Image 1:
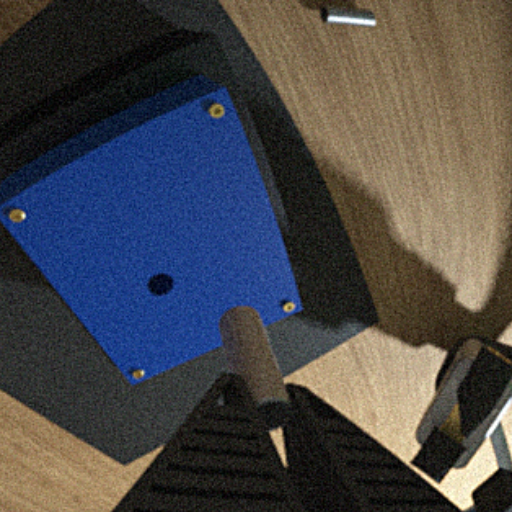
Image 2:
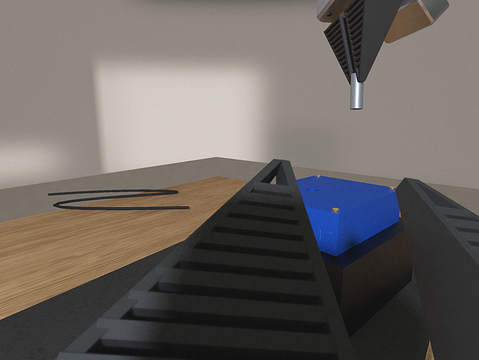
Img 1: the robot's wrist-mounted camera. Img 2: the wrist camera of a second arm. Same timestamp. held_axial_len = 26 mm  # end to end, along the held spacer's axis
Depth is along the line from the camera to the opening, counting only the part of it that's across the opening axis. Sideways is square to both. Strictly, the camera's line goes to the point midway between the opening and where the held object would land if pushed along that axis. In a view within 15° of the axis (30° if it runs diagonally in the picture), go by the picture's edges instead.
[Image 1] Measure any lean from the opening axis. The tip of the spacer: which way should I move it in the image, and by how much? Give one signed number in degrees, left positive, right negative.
5.5°
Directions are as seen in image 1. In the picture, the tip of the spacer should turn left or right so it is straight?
left
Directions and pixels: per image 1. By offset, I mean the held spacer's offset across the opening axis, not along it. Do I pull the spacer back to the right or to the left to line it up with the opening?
left
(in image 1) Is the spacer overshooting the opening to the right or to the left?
right
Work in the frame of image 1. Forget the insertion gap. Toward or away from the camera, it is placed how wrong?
Too much toward the camera
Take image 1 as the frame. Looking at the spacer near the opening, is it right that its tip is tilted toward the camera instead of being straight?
No
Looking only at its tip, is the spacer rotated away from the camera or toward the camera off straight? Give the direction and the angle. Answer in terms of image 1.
Away from the camera, 4.4°
